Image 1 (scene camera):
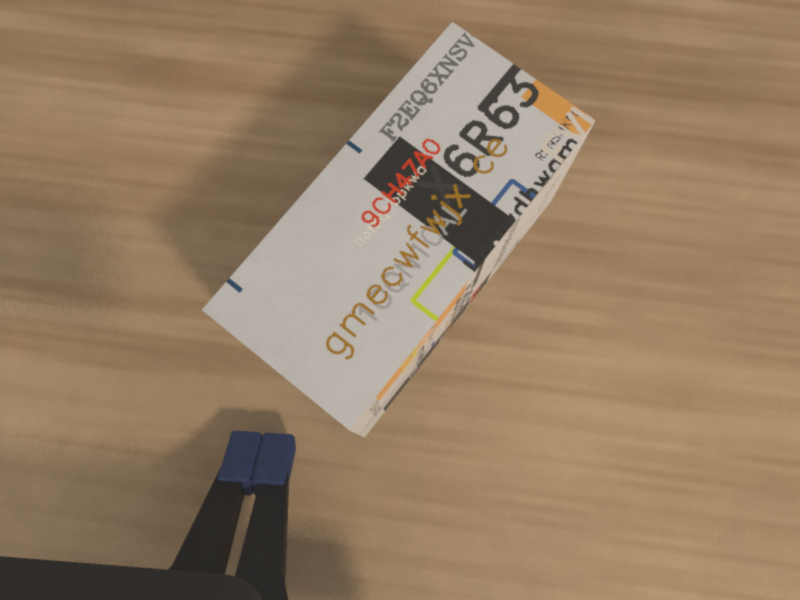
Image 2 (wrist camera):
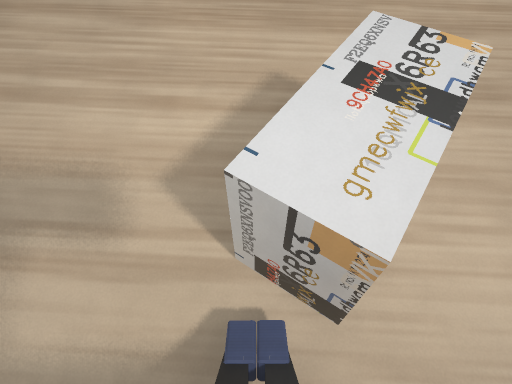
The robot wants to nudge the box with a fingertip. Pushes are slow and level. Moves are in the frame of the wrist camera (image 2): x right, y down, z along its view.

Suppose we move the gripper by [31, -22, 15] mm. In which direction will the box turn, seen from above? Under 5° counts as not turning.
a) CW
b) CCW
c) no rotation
b

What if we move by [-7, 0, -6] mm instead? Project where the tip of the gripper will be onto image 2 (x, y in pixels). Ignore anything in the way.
[233, 336]

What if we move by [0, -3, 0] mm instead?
[256, 318]

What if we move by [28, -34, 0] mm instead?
[346, 220]
